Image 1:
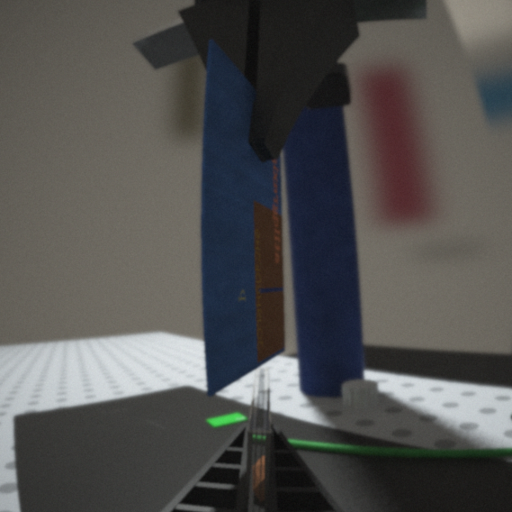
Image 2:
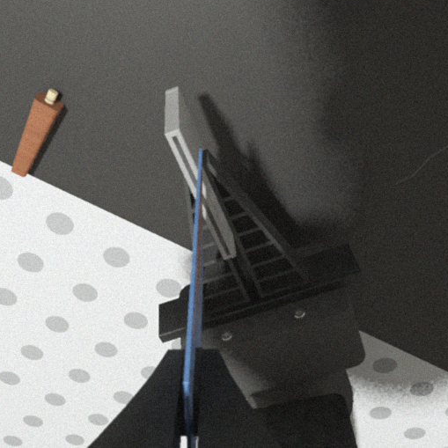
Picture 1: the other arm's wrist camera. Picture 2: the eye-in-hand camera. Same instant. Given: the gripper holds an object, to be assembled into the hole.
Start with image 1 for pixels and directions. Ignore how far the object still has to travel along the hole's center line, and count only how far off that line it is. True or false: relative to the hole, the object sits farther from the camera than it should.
False
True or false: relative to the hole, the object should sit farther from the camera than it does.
True
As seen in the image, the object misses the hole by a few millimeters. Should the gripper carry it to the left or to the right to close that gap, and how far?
To the right, 1.9 mm
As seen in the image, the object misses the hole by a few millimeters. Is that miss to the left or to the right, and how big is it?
To the left, 1.9 mm
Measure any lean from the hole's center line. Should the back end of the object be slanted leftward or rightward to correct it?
It should be slanted rightward.
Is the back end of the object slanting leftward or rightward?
It slants leftward.
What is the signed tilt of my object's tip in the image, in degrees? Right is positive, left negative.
5°
